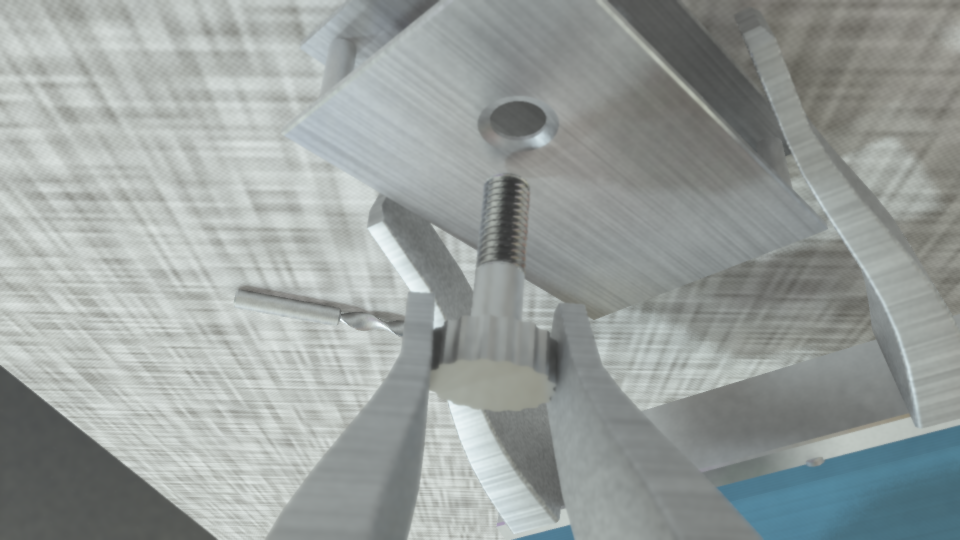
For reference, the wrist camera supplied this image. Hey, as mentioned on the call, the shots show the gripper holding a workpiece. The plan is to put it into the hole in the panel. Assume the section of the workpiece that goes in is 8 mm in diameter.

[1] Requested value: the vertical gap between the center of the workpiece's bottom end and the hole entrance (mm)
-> 4.5 mm
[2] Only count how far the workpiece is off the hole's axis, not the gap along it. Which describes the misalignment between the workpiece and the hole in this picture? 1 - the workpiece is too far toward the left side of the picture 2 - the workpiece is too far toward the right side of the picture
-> 1
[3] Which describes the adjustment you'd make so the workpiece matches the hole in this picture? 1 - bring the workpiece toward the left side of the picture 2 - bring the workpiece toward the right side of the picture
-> 2
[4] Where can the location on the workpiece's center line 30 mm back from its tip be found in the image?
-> [493, 346]
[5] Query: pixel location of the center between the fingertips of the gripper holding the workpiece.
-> [490, 337]
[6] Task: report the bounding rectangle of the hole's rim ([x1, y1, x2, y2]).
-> [489, 104, 547, 144]
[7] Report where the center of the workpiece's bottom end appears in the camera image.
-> [507, 186]
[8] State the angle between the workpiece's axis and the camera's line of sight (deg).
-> 52.7 degrees
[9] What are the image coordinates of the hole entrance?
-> [518, 125]
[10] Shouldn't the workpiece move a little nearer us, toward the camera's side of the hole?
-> Yes
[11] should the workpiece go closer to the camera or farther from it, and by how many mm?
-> closer to the camera, 10.0 mm
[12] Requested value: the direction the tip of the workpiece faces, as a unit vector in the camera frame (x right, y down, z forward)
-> [0.08, -0.85, 0.52]
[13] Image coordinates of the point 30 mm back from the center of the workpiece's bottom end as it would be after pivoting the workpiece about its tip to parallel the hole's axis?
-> [505, 346]
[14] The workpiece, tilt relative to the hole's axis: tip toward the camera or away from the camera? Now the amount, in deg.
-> toward, 0.8 degrees
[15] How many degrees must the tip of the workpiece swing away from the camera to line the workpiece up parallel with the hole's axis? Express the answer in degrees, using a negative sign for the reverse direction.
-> 0.8
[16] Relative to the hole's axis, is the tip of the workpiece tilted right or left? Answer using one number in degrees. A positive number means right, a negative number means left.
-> 3.2
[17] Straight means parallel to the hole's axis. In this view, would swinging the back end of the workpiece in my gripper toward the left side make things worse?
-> Yes
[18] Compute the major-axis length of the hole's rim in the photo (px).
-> 58 px
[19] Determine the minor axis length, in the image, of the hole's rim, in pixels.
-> 39 px
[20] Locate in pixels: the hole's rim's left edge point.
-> [489, 125]
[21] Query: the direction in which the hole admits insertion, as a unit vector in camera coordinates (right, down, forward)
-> [0.03, -0.85, 0.53]
